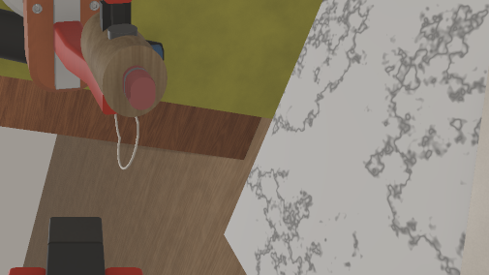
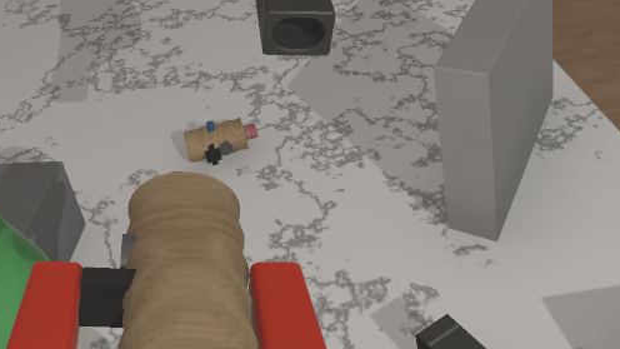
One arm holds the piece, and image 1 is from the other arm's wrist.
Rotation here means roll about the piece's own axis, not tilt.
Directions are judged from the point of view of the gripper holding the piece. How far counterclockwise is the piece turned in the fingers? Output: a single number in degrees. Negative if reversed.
-2.8
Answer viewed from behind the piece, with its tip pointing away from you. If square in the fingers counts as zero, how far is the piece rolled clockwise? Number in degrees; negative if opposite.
2.8
